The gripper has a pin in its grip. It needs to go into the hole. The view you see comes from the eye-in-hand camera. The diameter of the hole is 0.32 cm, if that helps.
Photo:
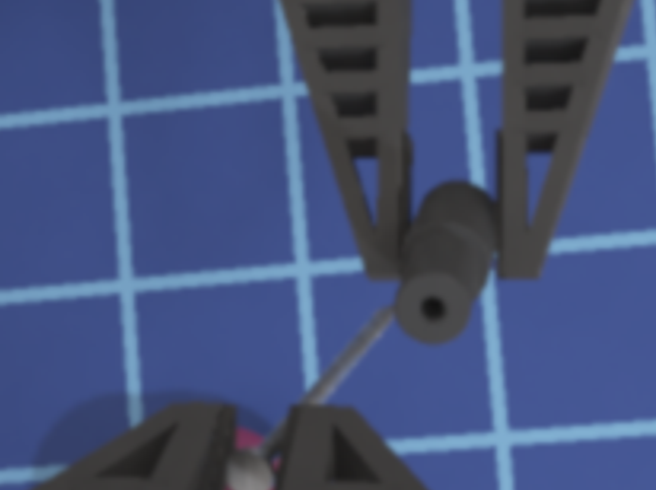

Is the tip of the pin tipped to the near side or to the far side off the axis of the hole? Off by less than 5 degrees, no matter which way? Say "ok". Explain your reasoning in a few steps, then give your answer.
Tip at [392, 306]
30 mm back along its center line: [311, 400]
If it were straight, that would be at [355, 404]
The difference has a component of 12.3 px to the far side
At about 8.58 px/mm, that's 12.3 / 8.58 = 1.4 mm
Its rear end leans asin(1.4 / 30) = 3° that way, so its tip points to the near side
=> ok

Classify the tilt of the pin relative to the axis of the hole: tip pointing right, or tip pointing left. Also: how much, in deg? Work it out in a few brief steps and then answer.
Tip at [392, 306]
30 mm back along its center line: [311, 400]
If it were straight, that would be at [355, 404]
The difference has a component of 42.7 px left
At about 9.49 px/mm, that's 42.7 / 9.49 = 4.5 mm
Its rear end leans asin(4.5 / 30) = 9° that way, so its tip points right
=> Right, 9 degrees

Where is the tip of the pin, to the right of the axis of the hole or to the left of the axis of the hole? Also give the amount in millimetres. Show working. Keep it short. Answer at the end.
Tip at [392, 306], hole at [431, 309]
Gap along the axis ≈ 0.6 mm
Pushed straight in, it lands at [393, 304]
Its miss has a component of 38.2 px left
Scale that way ≈ 7.87 px/mm
Offset = 38.2 / 7.87 = 4.9 mm
=> Left, 4.9 mm

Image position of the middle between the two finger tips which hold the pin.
[263, 425]

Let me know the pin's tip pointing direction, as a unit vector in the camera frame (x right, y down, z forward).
[0.30, -0.28, 0.91]
